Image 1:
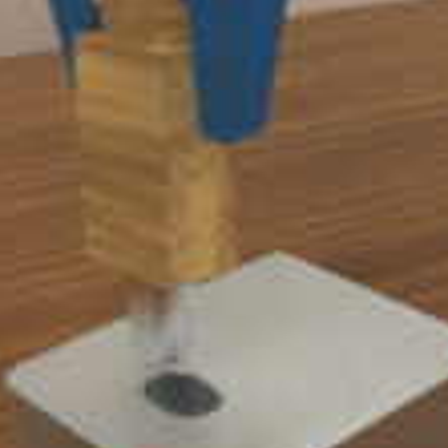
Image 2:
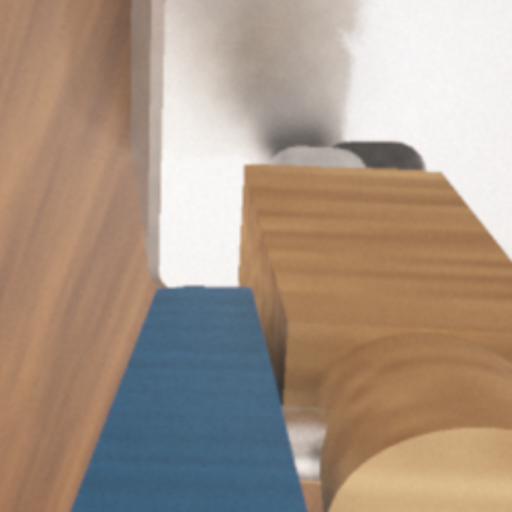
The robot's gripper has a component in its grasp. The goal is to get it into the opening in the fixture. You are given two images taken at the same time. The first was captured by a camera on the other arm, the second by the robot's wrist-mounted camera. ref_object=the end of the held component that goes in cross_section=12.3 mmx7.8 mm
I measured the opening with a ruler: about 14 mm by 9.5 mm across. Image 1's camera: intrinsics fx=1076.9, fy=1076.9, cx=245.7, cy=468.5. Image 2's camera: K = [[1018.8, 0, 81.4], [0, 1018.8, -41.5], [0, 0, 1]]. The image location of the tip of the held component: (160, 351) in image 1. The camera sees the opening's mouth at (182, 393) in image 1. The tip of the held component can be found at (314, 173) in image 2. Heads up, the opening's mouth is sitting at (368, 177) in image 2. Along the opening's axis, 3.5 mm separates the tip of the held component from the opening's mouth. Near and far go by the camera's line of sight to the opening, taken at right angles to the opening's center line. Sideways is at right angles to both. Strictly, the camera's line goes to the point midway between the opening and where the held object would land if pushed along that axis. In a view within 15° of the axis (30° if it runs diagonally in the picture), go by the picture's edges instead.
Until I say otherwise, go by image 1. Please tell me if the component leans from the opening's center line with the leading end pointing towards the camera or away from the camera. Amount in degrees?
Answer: 7° towards

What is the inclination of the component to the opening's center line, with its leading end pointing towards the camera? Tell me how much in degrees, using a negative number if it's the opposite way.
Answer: +7

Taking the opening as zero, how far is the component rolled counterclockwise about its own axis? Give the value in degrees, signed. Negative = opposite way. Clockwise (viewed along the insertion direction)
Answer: -1

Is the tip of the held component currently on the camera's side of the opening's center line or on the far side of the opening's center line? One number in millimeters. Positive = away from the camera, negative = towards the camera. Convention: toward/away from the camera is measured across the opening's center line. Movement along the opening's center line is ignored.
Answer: +7.7

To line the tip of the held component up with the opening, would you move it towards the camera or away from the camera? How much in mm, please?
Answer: 7.7 mm towards

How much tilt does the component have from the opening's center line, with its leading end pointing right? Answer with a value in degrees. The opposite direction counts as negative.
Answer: -3
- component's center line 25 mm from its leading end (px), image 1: (157, 198)
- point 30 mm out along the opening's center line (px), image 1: (172, 215)
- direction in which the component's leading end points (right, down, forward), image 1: [-0.02, 0.87, 0.49]
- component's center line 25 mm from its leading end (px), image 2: (358, 270)
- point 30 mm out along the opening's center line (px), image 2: (457, 325)
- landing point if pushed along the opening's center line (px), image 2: (307, 160)
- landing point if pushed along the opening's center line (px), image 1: (162, 369)

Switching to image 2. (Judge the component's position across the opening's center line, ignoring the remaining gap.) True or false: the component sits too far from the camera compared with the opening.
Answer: False

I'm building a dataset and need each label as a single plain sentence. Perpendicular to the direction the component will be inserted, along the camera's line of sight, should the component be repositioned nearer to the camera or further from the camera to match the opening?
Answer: It should be repositioned further from the camera.

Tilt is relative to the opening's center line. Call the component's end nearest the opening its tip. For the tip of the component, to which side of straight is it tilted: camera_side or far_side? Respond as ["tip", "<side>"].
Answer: ["tip", "far_side"]
